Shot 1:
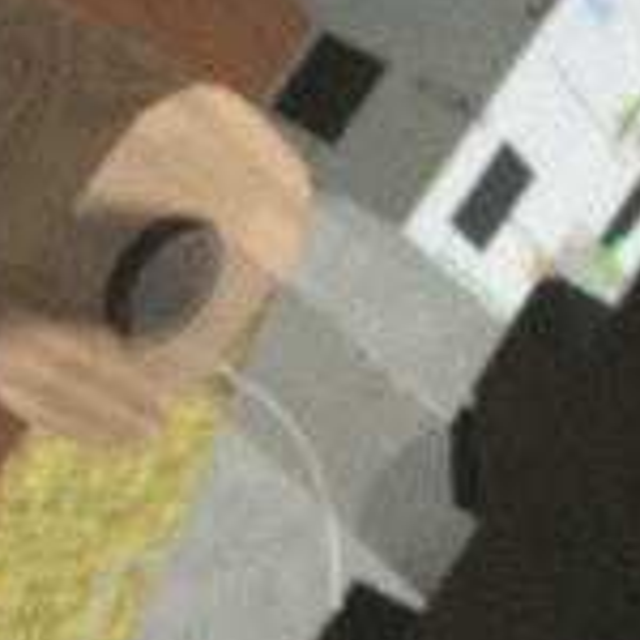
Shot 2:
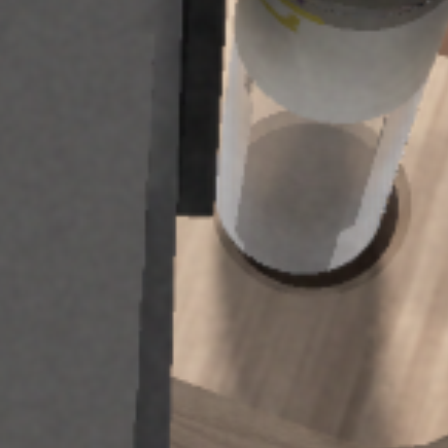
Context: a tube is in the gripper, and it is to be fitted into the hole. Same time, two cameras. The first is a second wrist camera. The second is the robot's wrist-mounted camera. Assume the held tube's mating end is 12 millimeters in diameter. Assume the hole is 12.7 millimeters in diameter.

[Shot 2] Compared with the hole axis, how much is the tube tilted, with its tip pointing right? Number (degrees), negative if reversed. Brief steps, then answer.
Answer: Tip at (298, 197)
30 mm back along its center line: (335, 29)
If it were straight, that would be at (293, 28)
The difference has a component of 41.7 px right
At about 17.05 px/mm, that's 41.7 / 17.05 = 2.4 mm
Its tail end leans asin(2.4 / 30) = 5° that way, so its tip points left
Answer: -5
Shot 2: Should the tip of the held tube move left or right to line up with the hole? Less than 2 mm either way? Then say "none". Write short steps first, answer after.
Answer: Tip at (298, 197), hole at (310, 200)
Gap along the axis ≈ 1.9 mm
Pushed straight in, it lands at (298, 206)
Its miss has a component of 11.8 px left
Scale that way ≈ 13.96 px/mm
Offset = 11.8 / 13.96 = 0.8 mm
Answer: none
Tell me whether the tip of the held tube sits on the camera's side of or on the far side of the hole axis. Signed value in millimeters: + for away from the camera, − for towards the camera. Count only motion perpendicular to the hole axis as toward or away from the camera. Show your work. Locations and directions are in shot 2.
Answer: Shot 2: tip at (298, 197), hole at (310, 200)
Shot 1: tip at (178, 283), hole at (164, 282)
Let g be the gap along the axis, d the offset away from shot 2's camera, and s the offset to the right in shot 2
s ≈ -0.8 mm
In shot 2 it looks 0.2 mm out along the axis: 0.33 g + 0.94 d + 0.01 s = 0.2
In shot 1 it looks 1.1 mm out along the axis: 0.78 g + 0.59 d + 0.21 s = 1.1
Solving: g = 2.0 mm, d = -0.5 mm
Answer: -0.5
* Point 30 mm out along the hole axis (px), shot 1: (405, 454)
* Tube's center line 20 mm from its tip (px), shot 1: (326, 411)
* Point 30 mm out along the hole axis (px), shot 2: (308, 34)
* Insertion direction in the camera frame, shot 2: [0.15, 0.46, 0.88]
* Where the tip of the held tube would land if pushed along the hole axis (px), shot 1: (164, 273)
